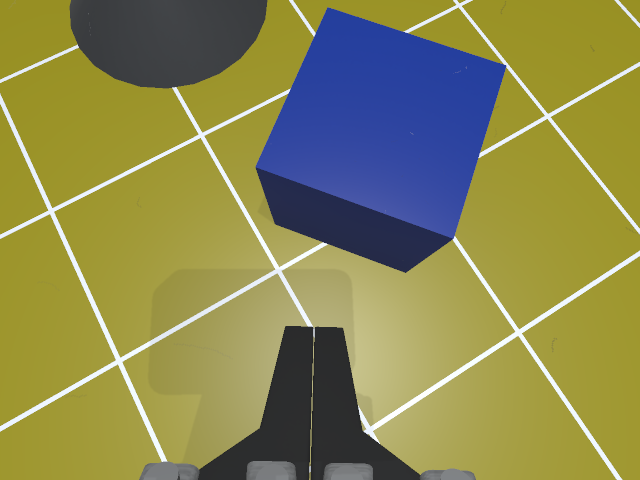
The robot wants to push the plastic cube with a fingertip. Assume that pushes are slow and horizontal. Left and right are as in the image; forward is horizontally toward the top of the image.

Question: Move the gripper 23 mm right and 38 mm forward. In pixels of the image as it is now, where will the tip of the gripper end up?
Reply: [405, 198]

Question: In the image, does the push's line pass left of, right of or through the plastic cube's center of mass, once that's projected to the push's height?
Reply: Right of it

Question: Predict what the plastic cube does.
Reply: It slides, and turns counterclockwise by about 20° (seen from above).

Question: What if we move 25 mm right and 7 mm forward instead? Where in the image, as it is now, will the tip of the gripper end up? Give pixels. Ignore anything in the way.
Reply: [421, 322]

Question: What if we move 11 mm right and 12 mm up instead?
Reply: [368, 355]

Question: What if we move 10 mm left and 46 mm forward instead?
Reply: [275, 170]

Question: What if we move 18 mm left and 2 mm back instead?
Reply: [236, 364]

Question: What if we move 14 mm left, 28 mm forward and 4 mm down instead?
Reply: [260, 241]

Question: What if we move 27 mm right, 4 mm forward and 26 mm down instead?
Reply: [405, 336]
